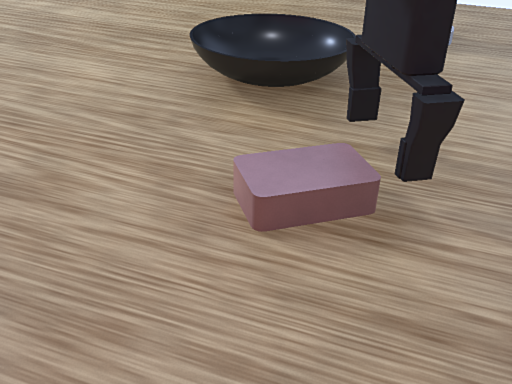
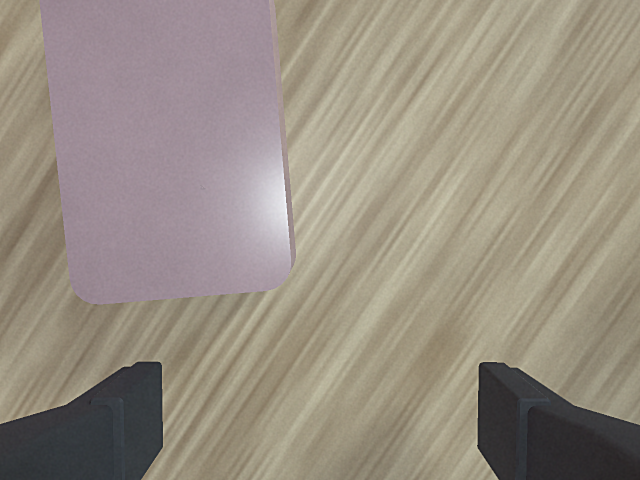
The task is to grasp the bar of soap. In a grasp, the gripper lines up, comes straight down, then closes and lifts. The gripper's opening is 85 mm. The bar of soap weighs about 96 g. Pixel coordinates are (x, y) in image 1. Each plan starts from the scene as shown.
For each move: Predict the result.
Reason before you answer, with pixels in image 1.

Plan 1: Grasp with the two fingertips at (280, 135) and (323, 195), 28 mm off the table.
Way in: clear.
Between the pads: nothing. They close 2 mm short of it.
Answer: The fingers miss it, and close on air.

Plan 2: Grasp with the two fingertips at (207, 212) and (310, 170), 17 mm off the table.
Way in: a finger hits the bar of soap at (331, 164).
Answer: A finger hits the bar of soap on the way in.

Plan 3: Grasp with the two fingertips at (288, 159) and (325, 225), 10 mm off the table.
Way in: clear.
The fingers overlap it by 15 mm from their tips.
Width at the pads: 57 mm
Once gripped, the pads press on it head-on.
Weight: about 96 g
Center of mass: (304, 184), 0 mm horizontally from the middle of where it's gripped
The pads can hold that.
Answer: It's held firmly, and lifts cleanly.
